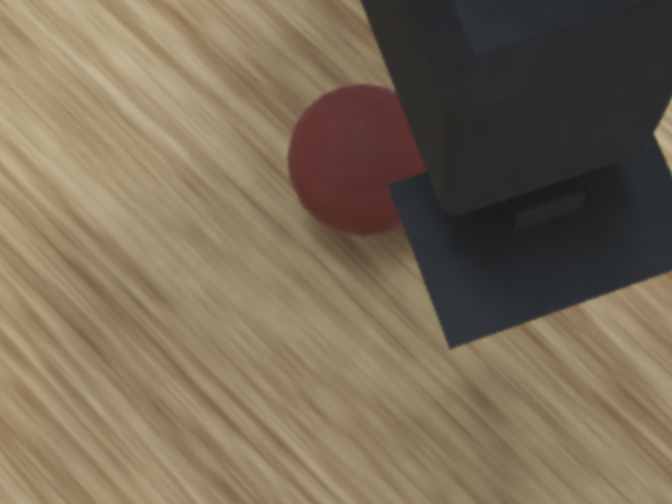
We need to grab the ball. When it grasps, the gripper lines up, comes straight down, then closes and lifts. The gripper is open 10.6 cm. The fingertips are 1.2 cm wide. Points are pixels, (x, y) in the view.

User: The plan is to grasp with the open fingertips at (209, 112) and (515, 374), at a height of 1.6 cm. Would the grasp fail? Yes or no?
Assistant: Yes
